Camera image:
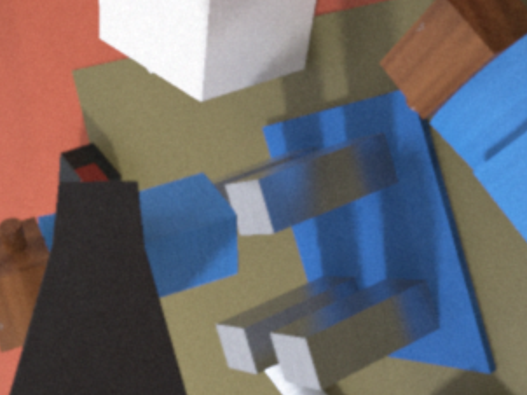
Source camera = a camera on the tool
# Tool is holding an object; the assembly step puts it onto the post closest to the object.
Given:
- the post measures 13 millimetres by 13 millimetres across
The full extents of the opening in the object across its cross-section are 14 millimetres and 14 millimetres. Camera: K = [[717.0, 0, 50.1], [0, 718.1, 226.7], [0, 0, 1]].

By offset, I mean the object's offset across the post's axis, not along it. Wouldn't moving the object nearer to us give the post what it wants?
No
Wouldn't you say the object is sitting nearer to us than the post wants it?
Yes
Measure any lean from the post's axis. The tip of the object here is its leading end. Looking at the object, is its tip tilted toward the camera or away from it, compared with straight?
toward
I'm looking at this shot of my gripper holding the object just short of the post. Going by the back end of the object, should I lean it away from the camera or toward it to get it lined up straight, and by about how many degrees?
Toward the camera, 14°
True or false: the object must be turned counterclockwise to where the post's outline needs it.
True
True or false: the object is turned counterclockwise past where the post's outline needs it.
False
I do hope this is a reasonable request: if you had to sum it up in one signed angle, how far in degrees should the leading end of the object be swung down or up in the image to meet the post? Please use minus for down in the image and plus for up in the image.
+4°
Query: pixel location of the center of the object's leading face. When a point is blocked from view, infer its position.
[220, 222]
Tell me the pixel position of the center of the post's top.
[248, 208]
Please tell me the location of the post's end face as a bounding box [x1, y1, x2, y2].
[225, 179, 273, 235]
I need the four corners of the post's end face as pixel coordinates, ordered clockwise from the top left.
[225, 184], [257, 179], [273, 233], [240, 235]
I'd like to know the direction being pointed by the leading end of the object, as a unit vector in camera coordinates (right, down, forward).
[0.95, -0.29, 0.09]
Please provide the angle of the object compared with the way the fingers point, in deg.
73
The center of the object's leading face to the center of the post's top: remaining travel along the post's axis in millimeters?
12.9 mm
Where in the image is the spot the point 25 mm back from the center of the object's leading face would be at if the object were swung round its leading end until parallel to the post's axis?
[125, 259]
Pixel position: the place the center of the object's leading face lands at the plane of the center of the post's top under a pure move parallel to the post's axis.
[265, 204]
